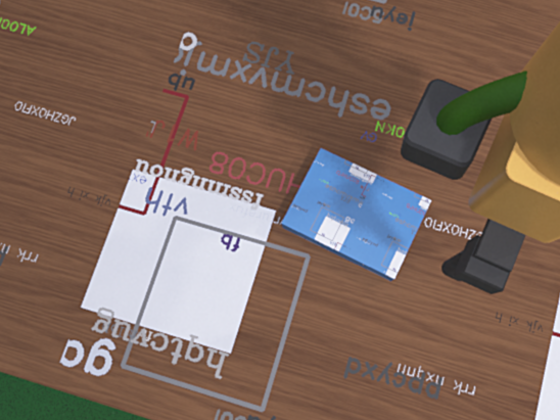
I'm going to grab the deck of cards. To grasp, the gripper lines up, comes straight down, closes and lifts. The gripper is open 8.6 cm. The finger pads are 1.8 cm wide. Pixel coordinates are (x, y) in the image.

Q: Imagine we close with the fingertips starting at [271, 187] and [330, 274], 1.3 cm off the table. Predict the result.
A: It slips out as the fingers close.
